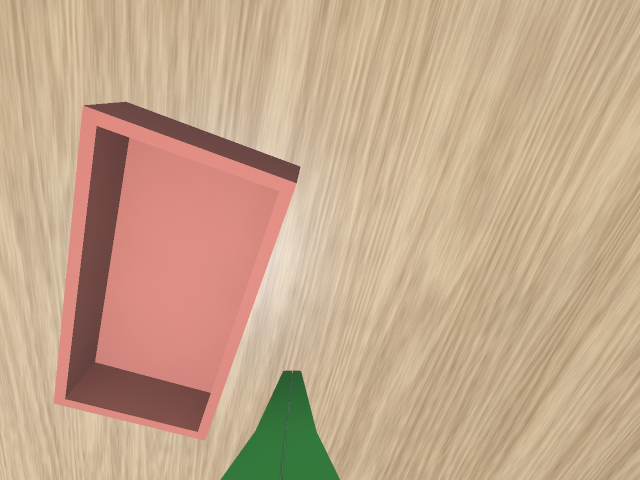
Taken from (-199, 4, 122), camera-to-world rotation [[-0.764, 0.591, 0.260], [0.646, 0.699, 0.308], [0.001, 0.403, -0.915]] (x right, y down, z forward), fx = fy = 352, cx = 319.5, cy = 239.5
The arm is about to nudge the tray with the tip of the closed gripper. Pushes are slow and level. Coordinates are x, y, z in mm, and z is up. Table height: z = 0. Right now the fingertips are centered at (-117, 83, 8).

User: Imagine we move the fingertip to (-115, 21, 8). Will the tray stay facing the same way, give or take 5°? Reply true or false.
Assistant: true
